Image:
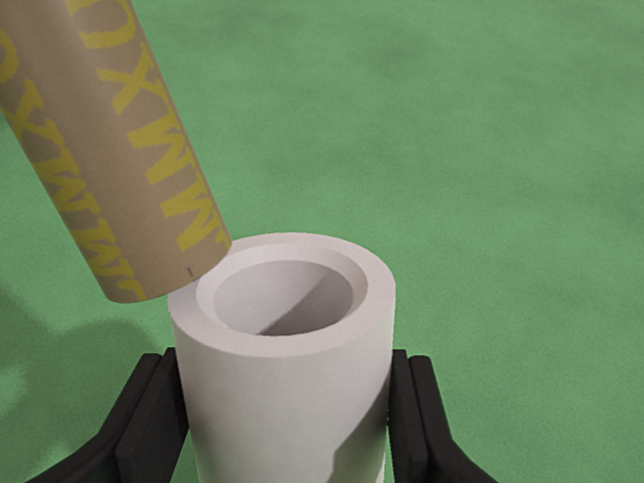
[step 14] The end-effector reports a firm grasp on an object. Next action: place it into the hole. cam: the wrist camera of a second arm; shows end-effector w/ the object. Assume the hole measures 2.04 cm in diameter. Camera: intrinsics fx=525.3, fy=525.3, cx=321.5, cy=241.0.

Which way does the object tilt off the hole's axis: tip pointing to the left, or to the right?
Right
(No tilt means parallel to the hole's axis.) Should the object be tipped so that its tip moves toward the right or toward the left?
Its tip should move toward the left.
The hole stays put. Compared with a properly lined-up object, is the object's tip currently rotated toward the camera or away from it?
The tip is rotated 6° toward the camera.
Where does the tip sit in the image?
(170, 266)
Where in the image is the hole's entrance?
(282, 283)
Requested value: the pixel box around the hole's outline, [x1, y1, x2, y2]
[211, 249, 353, 326]
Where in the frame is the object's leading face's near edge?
(164, 297)
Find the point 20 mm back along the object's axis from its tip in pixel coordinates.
(103, 128)
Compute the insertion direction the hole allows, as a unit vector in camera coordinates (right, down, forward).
[0.01, 0.88, 0.47]
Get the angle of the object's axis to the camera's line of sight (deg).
69
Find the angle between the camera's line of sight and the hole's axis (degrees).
58
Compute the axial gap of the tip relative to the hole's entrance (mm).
3.8
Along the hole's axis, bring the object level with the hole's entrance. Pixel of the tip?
(174, 289)
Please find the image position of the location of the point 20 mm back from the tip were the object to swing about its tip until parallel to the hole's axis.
(146, 122)
